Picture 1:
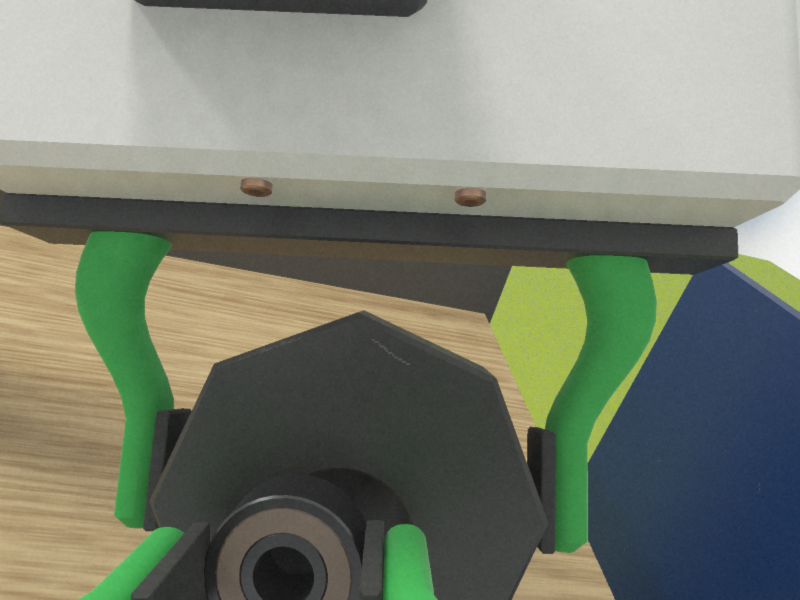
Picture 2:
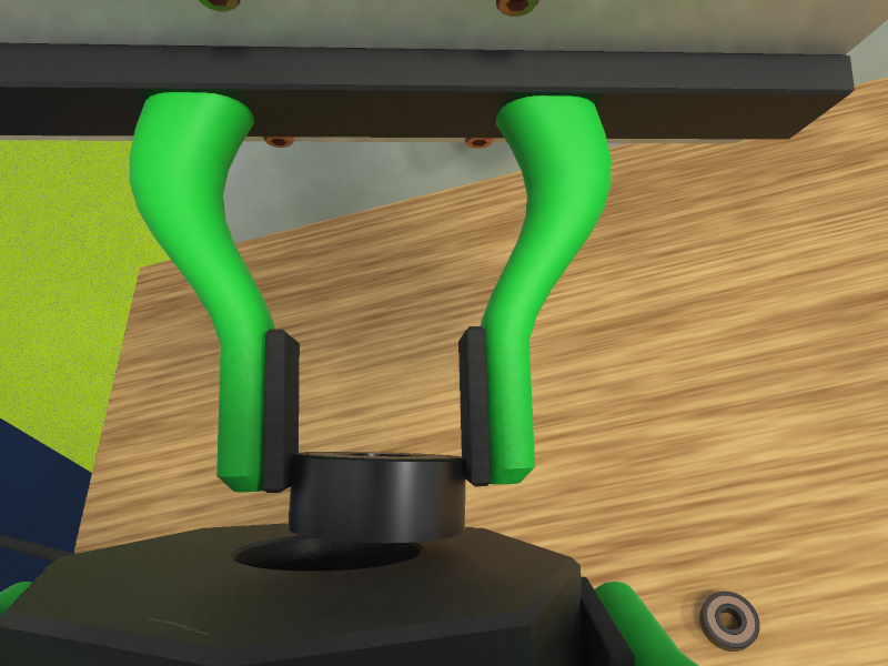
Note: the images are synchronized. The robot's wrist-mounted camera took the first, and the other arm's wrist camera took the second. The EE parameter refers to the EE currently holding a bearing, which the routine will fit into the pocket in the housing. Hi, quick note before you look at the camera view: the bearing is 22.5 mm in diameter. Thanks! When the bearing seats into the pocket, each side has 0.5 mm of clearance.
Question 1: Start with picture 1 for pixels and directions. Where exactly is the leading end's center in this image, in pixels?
[297, 546]
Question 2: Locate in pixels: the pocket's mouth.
[339, 543]
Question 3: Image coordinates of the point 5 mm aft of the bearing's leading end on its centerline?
[290, 562]
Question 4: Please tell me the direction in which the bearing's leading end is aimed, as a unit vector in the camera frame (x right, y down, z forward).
[0.04, -0.01, 1.00]
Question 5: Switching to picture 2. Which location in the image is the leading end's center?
[377, 527]
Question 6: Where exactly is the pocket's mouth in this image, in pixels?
[330, 549]
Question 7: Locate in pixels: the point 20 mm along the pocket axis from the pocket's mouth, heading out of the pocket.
[334, 393]
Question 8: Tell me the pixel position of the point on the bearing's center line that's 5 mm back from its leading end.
[379, 487]
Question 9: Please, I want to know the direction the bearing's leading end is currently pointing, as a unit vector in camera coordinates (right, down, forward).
[-0.03, 0.99, -0.16]
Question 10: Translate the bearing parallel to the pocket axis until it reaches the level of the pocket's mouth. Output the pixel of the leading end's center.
[377, 550]
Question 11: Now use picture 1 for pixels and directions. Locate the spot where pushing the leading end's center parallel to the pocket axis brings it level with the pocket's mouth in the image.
[301, 538]
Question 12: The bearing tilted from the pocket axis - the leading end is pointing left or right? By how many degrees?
1° right
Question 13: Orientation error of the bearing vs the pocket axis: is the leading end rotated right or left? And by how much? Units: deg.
1° right
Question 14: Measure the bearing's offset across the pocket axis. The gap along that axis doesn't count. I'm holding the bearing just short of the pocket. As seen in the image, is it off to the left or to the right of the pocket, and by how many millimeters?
To the left, 6.0 mm
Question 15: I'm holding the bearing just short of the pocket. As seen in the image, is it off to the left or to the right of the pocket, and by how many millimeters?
To the left, 6.0 mm
